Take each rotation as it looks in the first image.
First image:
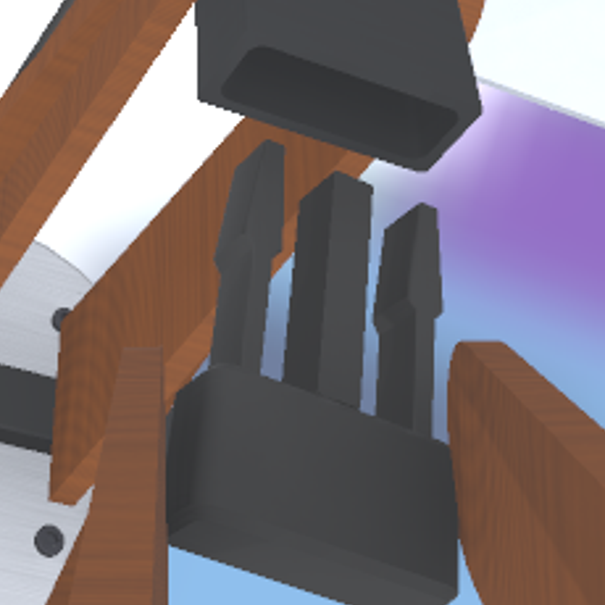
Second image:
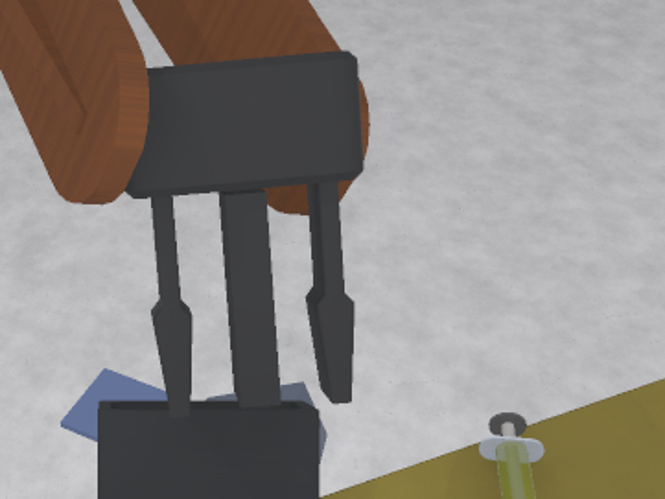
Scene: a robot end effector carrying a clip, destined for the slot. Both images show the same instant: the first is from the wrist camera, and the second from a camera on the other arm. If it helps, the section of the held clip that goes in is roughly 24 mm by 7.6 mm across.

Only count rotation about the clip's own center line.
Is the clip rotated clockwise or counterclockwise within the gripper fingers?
Clockwise
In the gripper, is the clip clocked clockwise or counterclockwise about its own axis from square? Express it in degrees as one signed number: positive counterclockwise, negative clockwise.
-27
